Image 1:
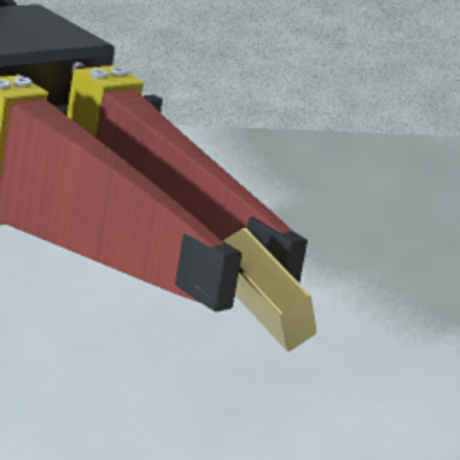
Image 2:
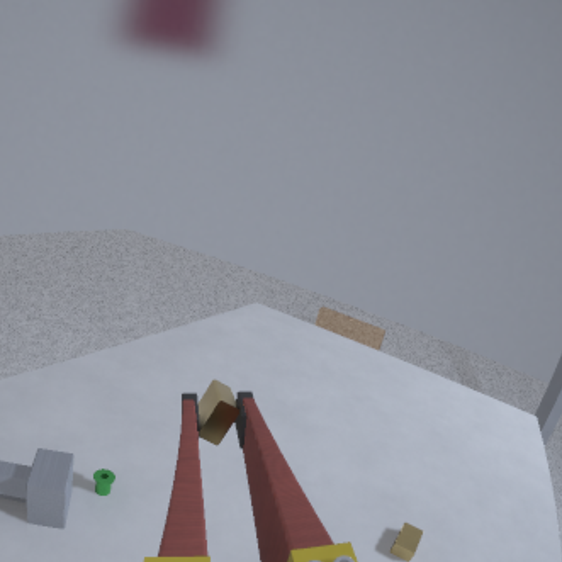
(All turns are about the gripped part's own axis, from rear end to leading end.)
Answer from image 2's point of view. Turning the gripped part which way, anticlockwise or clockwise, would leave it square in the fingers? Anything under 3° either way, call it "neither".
anticlockwise
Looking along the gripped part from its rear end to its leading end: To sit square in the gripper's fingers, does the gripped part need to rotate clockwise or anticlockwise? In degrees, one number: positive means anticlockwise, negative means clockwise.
30.4
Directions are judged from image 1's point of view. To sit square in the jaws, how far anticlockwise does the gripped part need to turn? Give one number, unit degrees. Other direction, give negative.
-30.4
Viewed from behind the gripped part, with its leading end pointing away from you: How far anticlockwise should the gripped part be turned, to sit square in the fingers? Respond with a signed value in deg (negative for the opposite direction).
30.4
